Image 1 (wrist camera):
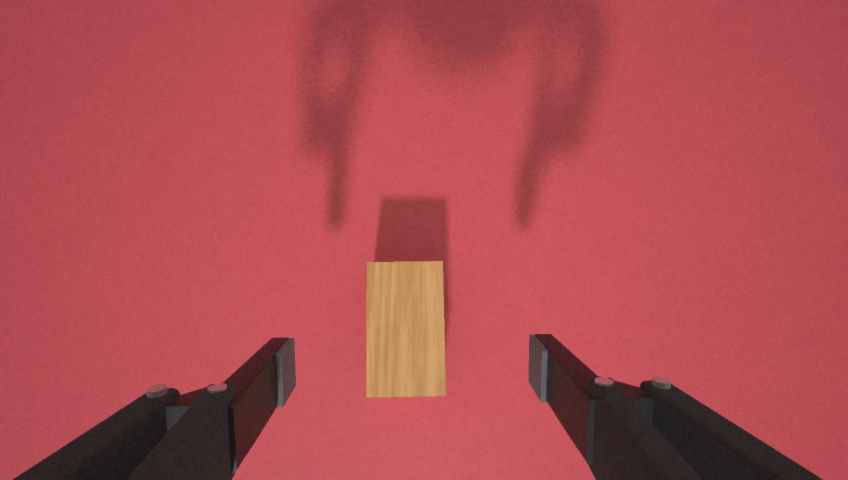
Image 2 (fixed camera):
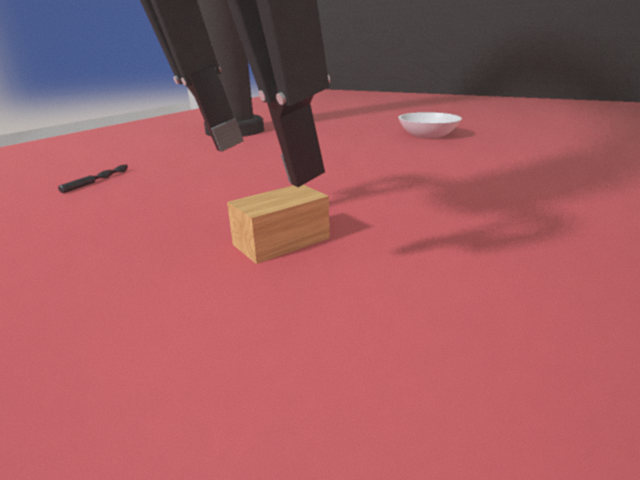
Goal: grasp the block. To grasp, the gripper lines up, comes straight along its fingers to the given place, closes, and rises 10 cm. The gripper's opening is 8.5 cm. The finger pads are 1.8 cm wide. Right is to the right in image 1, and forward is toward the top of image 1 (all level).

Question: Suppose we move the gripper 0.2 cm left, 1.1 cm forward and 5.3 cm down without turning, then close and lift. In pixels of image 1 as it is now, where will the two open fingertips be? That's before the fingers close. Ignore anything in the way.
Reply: (320, 323) and (495, 321)

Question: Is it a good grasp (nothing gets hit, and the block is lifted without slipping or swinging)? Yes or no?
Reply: Yes

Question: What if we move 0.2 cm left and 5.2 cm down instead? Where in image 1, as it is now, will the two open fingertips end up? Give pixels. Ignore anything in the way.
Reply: (320, 347) and (497, 345)

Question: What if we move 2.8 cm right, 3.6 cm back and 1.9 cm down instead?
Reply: (376, 449) and (589, 445)

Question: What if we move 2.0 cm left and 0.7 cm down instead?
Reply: (247, 359) and (472, 356)

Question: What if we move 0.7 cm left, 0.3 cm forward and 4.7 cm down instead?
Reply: (306, 342) and (488, 340)

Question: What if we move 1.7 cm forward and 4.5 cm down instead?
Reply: (321, 312) and (502, 309)

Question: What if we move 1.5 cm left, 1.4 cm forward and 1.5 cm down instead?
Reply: (269, 322) and (482, 319)

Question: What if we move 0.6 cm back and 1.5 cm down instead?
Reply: (304, 373) and (519, 369)
